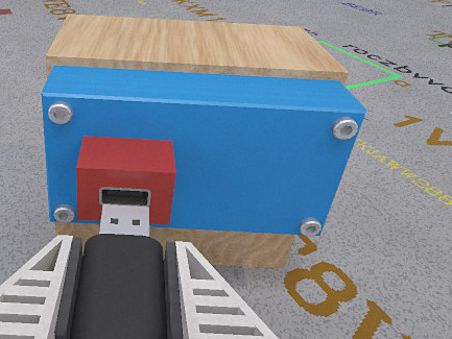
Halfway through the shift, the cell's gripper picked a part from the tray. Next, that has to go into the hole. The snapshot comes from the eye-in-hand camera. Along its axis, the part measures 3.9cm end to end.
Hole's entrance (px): (124, 197)
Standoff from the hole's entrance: 5.8 mm
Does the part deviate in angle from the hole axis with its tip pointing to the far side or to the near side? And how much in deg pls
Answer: 1° to the near side
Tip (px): (125, 211)
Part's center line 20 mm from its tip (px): (121, 279)
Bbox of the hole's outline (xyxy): [101, 189, 148, 205]
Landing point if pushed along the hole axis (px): (126, 195)
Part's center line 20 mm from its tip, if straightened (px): (122, 278)
